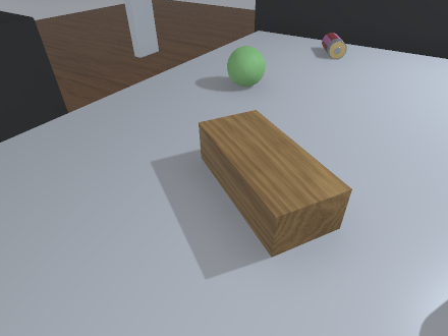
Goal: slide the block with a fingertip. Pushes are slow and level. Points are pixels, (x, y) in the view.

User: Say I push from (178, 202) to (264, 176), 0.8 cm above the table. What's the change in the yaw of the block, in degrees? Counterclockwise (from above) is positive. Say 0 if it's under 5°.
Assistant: -20
